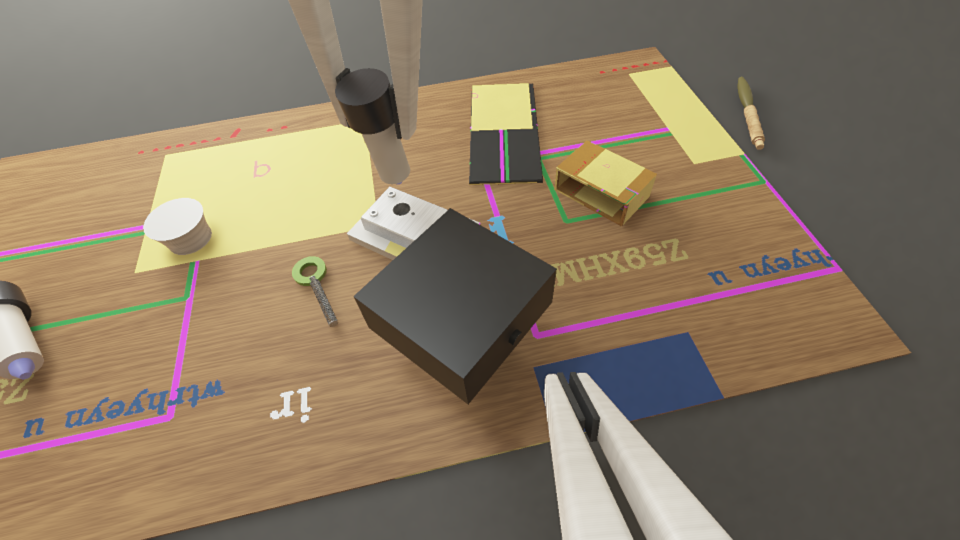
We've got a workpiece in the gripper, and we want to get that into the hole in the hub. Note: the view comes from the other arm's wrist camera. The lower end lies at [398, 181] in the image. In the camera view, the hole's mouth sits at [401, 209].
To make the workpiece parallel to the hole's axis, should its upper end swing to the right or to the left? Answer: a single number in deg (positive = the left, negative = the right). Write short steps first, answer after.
Lower end at [398, 181]
50 mm back along its center line: [369, 106]
If it were straight, that would be at [377, 98]
The difference has a component of 9.6 px to the left
At about 2.29 px/mm, that's 9.6 / 2.29 = 4.2 mm
Its upper end leans asin(4.2 / 50) = 5° that way, so its lower end points to the right
So: -5
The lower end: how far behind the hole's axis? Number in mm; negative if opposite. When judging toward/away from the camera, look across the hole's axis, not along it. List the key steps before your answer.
Lower end at [398, 181], hole at [401, 209]
Gap along the axis ≈ 17.0 mm
Pushed straight in, it lands at [404, 204]
Its miss has a component of 4.1 px away from the viewer
Scale that way ≈ 1.29 px/mm
Offset = 4.1 / 1.29 = 3.2 mm
So: 3.2
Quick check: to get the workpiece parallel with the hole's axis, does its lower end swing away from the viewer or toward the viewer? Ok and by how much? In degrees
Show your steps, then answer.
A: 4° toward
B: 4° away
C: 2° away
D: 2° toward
If it were straight, the workpiece would be seen about 48° from end-on
It's seen about 44° from end-on
Its upper end leans 48 - 44 = 4° toward the viewer, so its lower end points away from the viewer
So: A
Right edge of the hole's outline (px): [410, 207]
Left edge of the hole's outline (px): [392, 211]
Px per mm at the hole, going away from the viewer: 1.3
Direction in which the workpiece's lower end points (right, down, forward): [0.11, 0.50, 0.86]
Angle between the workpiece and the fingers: 11°
